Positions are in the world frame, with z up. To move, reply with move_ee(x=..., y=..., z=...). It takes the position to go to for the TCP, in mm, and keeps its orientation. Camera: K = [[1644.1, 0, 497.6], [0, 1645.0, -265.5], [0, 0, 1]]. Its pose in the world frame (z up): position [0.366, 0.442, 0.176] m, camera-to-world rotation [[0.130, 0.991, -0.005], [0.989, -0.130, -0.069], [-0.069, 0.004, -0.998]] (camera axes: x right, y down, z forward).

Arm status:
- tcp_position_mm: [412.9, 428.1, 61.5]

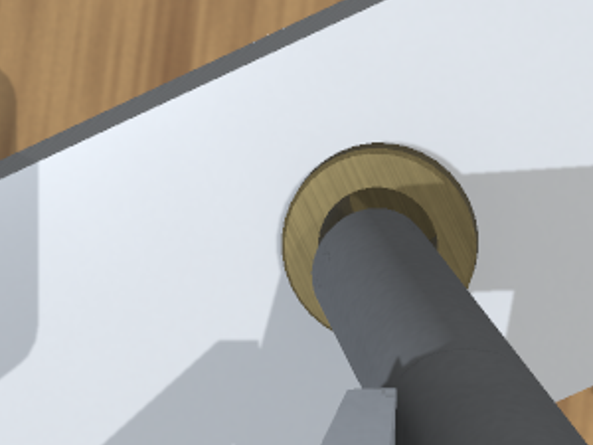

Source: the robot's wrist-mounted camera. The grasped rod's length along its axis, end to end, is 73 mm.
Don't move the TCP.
move_ee(x=412.9, y=428.1, z=61.5)
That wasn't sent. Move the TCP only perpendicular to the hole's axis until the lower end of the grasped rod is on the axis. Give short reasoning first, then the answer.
Now at [412.9, 428.1, 61.5]
Move by [0.0, 0.1, 0.0]
x: 412.9 + 0.0 = 412.9
y: 428.1 + 0.1 = 428.2
z: 61.5 + 0.0 = 61.5
So: move_ee(x=412.9, y=428.2, z=61.5)
